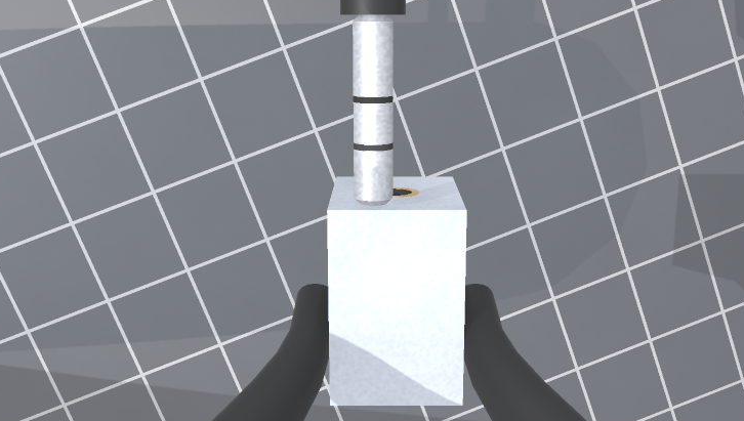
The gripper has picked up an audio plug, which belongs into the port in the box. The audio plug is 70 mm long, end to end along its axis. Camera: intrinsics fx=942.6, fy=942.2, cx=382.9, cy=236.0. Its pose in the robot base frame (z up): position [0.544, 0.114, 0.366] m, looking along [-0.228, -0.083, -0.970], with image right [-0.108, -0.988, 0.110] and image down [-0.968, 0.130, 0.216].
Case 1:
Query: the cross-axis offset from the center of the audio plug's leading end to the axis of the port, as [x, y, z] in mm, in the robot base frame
[-0.3, -5.1, -15.8]
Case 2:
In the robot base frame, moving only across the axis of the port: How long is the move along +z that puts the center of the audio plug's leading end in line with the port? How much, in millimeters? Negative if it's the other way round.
-15.8
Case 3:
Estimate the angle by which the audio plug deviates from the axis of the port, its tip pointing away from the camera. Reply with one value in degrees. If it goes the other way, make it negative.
0
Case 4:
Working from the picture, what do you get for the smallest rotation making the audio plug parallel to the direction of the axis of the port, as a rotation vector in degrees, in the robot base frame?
[0, 0, 0]
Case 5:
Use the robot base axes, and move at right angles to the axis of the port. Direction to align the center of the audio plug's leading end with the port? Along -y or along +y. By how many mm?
5.1 mm -y
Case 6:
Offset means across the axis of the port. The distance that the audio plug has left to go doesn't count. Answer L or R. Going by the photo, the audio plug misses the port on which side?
L
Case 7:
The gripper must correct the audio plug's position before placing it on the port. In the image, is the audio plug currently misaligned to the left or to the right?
To the left
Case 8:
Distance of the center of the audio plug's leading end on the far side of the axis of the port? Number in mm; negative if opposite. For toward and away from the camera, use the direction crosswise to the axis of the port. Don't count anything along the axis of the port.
-16.3
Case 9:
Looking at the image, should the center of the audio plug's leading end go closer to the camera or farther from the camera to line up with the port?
Farther
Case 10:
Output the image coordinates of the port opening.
(392, 192)
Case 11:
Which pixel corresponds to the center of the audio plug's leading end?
(373, 203)
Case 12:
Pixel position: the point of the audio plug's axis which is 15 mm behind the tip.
(373, 111)
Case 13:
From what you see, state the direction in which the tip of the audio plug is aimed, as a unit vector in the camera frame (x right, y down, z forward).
[0.00, 0.97, 0.23]
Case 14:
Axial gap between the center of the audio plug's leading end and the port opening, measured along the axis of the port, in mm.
1.3 mm
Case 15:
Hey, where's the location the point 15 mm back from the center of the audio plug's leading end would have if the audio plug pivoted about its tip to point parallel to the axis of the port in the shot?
(373, 111)
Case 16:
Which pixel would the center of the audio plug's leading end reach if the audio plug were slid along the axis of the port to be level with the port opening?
(373, 210)
